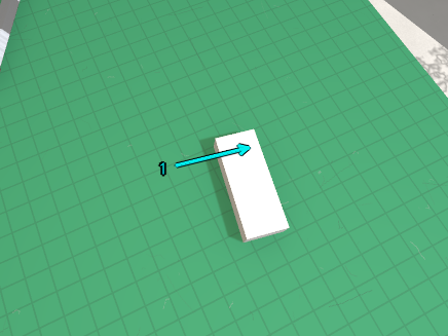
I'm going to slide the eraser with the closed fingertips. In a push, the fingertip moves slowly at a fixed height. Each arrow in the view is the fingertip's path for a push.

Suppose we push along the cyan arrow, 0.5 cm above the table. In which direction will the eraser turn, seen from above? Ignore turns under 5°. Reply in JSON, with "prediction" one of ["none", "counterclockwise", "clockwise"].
{"prediction": "clockwise"}
